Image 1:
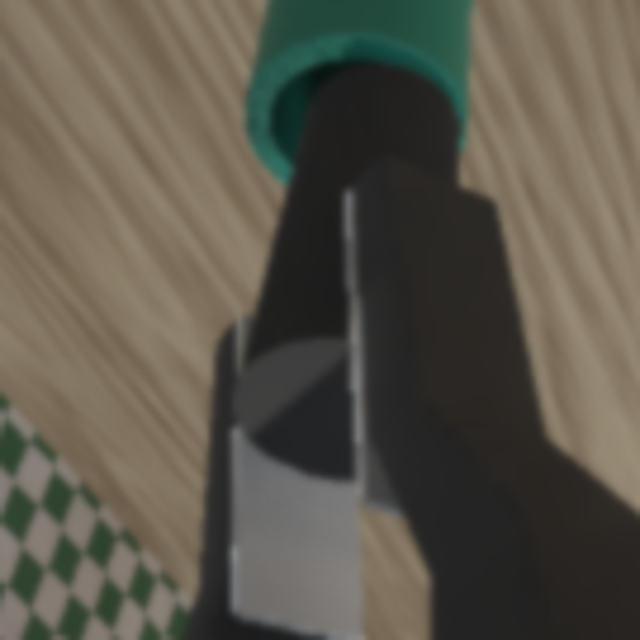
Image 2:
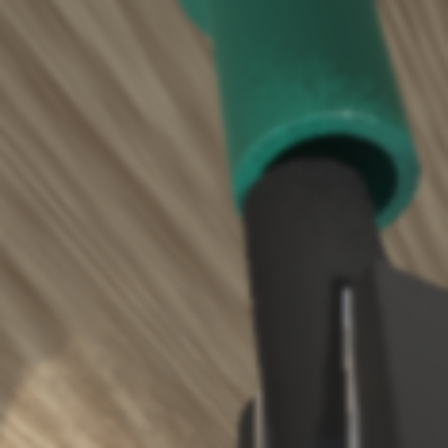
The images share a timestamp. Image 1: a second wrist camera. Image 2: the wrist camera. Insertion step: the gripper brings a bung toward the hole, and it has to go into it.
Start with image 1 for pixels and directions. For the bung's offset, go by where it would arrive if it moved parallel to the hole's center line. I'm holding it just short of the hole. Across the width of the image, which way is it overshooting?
To the right.
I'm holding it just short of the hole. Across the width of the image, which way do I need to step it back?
To the left.
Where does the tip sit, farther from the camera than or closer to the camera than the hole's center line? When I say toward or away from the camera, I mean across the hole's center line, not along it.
closer
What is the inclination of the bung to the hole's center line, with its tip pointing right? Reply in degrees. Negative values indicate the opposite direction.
1
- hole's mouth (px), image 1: [354, 128]
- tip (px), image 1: [383, 126]
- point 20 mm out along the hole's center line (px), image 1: [337, 255]
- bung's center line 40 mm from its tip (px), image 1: [342, 410]
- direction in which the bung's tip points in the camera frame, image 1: [0.12, -0.71, 0.69]
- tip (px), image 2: [304, 206]
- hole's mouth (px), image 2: [327, 188]
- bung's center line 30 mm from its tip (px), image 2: [344, 398]
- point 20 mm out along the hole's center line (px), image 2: [351, 308]
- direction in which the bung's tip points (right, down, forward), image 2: [-0.16, -0.81, 0.56]
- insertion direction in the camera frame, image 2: [-0.14, -0.81, 0.57]
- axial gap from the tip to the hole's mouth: 1.3 mm
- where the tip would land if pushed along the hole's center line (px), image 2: [303, 198]
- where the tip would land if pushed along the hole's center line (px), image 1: [384, 119]
